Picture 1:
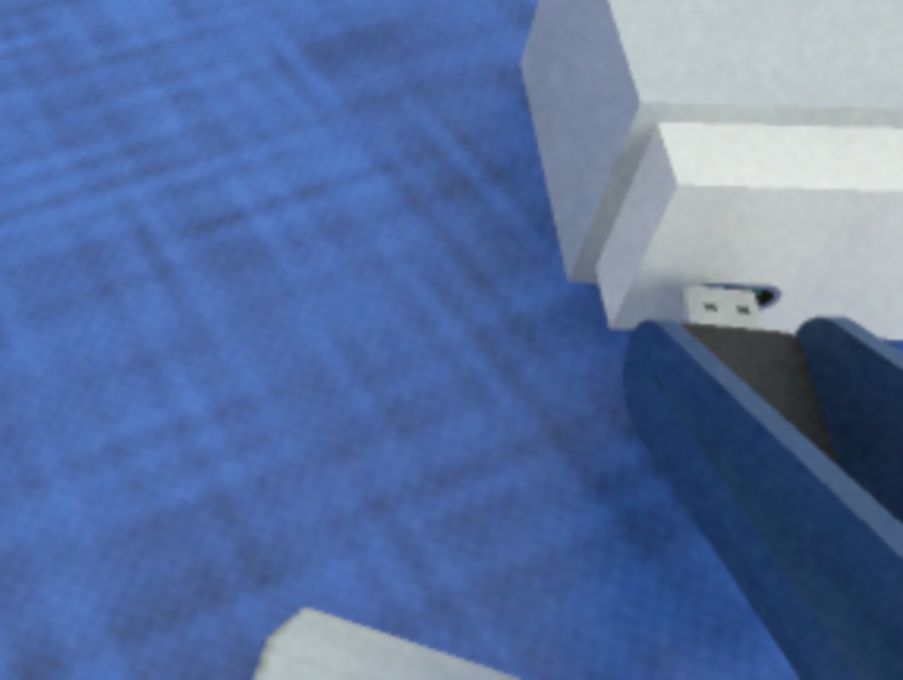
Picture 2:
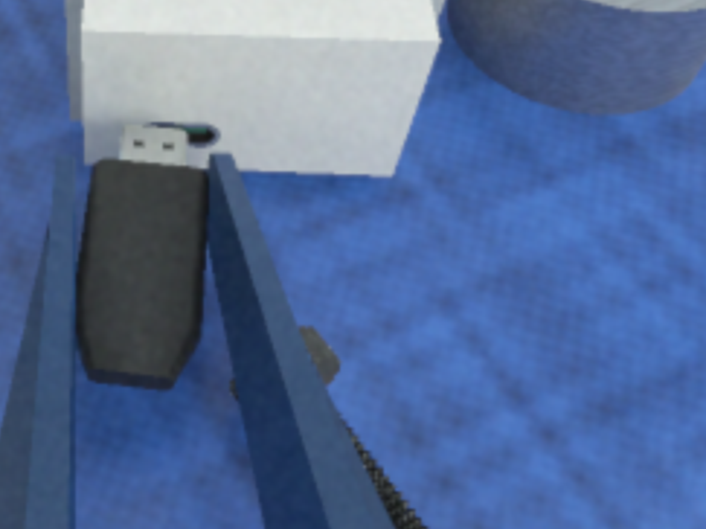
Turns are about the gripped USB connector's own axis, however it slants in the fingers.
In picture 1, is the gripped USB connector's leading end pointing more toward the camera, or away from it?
Away
